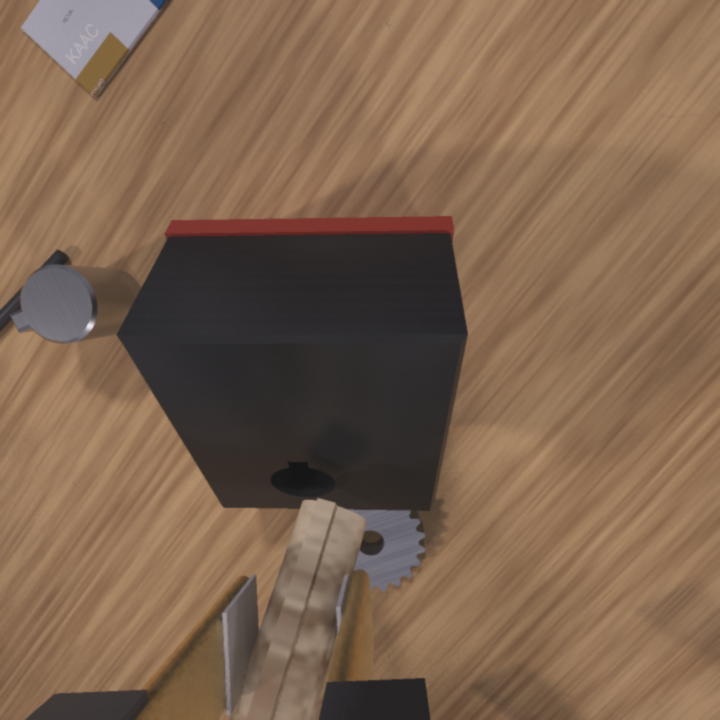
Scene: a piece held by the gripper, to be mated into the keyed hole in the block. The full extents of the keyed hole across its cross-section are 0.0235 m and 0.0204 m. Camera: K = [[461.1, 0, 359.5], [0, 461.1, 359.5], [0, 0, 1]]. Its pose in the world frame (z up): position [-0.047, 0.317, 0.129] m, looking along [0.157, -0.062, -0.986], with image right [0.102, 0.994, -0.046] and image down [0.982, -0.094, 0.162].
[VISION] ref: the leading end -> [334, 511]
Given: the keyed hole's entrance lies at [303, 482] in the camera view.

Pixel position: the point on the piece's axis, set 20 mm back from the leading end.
[312, 585]
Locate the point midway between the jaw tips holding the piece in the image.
[303, 612]
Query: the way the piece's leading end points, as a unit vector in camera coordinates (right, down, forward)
[0.27, -0.84, 0.47]
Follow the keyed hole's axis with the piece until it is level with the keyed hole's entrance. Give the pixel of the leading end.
[336, 478]
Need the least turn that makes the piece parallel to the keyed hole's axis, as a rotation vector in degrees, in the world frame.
[-12, -10, 9]
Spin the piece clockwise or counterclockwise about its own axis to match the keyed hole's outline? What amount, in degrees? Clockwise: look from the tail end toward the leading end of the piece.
3° clockwise
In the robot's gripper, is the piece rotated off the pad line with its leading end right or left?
right
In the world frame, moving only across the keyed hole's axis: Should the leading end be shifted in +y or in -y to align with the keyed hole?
-y
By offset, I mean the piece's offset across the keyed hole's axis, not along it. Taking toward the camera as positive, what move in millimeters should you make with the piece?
-4.5 mm
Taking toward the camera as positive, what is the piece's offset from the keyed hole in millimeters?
4.5 mm
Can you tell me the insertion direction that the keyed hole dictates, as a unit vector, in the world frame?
[-0.63, 0.06, -0.77]
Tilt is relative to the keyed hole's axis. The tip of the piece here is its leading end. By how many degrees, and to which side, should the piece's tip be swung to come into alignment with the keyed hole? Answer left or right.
13 degrees, left
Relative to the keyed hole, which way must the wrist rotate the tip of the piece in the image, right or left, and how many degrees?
Left, 13 degrees
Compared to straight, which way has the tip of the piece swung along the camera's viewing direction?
Toward the camera
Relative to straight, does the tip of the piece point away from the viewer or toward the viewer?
toward
